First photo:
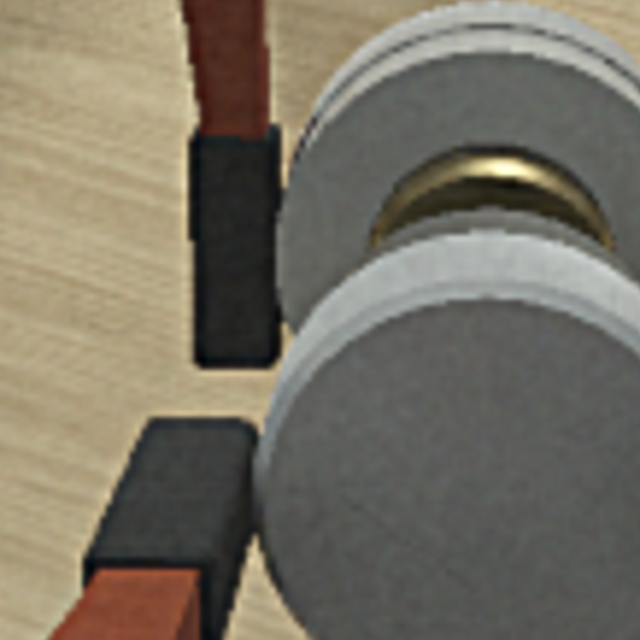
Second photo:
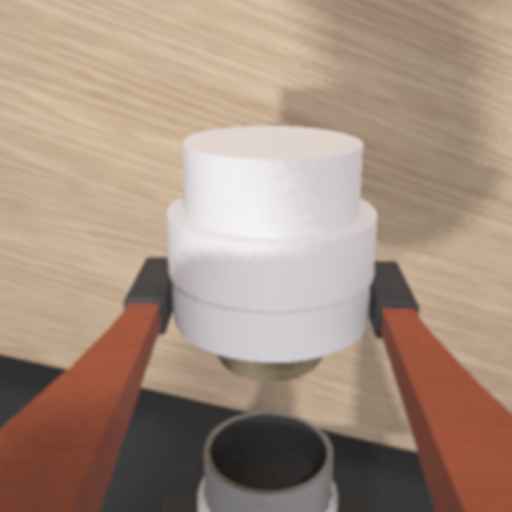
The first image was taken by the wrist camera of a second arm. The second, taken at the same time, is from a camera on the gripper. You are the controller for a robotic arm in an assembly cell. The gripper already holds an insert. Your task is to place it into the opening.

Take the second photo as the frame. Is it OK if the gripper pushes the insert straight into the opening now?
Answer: Yes. It's lined up and straight, so push it straight in.
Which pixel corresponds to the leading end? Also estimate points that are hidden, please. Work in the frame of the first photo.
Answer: (490, 294)
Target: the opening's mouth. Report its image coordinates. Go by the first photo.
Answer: (488, 387)
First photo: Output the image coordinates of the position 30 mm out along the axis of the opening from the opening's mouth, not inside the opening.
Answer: (490, 277)
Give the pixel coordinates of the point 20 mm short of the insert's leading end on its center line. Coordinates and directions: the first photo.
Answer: (491, 234)
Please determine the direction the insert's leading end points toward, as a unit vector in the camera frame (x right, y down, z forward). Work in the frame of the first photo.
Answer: [-0.02, 0.29, -0.96]
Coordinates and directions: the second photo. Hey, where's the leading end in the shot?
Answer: (269, 353)
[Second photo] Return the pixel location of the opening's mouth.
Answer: (268, 449)
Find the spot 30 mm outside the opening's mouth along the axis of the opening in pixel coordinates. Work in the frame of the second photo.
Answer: (270, 331)
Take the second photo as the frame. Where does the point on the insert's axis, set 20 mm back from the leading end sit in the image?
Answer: (270, 268)
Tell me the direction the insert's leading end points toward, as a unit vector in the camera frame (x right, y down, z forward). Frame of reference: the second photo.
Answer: [-0.01, 0.96, 0.28]
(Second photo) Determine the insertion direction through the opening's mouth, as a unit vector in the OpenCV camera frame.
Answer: [-0.01, 0.96, 0.28]
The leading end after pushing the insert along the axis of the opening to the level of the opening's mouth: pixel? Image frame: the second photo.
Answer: (268, 449)
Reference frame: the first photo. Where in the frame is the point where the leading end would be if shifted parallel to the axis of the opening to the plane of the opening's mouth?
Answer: (488, 387)
